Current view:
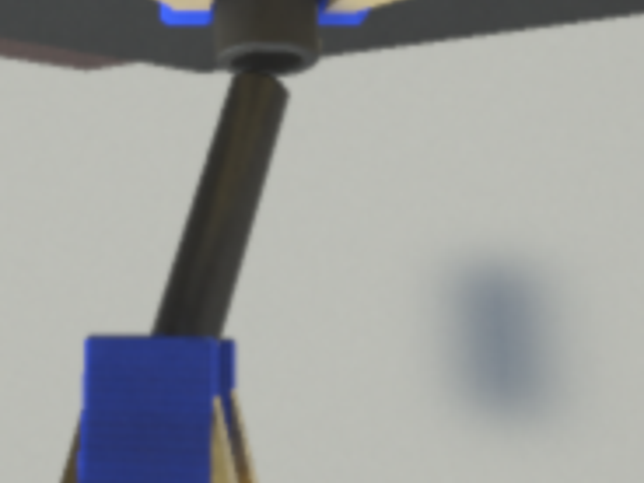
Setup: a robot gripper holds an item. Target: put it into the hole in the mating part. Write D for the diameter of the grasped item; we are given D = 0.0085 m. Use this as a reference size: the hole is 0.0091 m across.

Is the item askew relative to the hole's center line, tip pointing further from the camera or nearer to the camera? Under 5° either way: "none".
Further
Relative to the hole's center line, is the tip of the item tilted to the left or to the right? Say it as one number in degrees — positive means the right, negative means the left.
16.3
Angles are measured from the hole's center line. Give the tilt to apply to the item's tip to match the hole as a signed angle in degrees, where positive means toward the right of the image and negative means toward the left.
-16.3°
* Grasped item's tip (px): (262, 82)
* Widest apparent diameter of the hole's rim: 66 px
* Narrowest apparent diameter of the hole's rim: 22 px
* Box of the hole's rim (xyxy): [234, 51, 300, 73]
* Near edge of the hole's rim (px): (267, 51)
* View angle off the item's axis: 65.3°
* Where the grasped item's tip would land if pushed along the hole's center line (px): (261, 66)
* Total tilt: 18.0°
